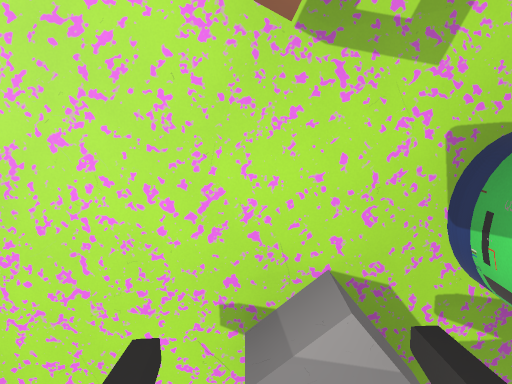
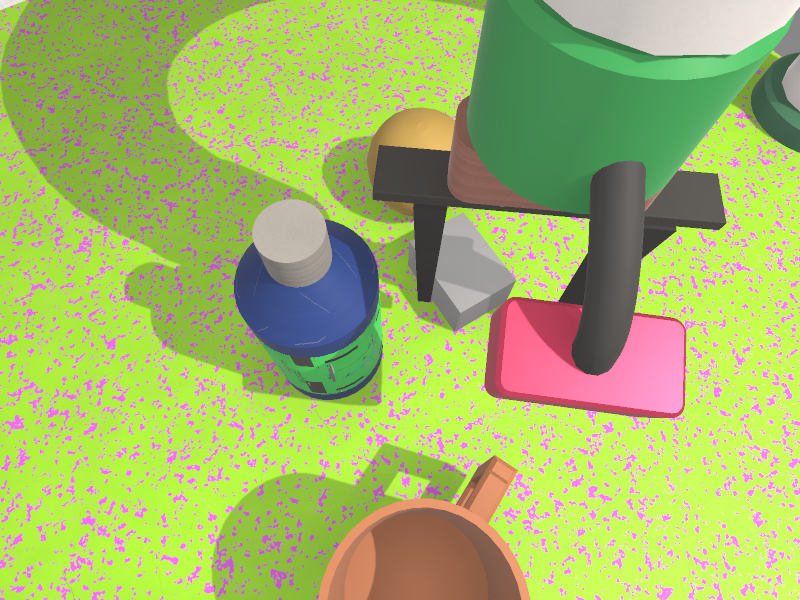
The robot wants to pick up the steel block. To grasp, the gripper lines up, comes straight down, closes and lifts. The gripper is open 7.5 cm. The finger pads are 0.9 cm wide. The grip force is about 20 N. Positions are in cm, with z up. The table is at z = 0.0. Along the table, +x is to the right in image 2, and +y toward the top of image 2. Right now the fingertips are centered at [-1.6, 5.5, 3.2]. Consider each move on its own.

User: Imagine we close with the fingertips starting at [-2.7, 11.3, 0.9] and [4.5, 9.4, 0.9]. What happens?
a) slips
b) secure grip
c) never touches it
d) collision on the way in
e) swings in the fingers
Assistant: d

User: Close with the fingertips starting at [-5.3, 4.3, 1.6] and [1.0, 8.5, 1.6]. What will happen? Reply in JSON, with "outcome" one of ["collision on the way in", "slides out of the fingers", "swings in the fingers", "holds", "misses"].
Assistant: {"outcome": "holds"}

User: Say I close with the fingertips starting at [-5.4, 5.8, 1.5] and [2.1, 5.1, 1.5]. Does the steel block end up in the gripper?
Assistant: No.

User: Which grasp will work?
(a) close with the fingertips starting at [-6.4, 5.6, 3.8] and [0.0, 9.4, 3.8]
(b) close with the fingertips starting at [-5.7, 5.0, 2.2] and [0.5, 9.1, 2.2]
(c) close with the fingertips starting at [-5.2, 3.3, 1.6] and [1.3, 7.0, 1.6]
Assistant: (b)

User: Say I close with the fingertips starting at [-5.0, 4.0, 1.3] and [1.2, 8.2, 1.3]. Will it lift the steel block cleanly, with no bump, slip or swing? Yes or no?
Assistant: Yes

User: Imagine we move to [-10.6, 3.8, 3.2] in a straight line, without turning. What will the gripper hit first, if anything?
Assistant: The bottle

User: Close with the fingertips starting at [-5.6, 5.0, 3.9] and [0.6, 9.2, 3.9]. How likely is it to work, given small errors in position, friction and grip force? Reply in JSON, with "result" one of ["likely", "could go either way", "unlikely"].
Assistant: {"result": "unlikely"}
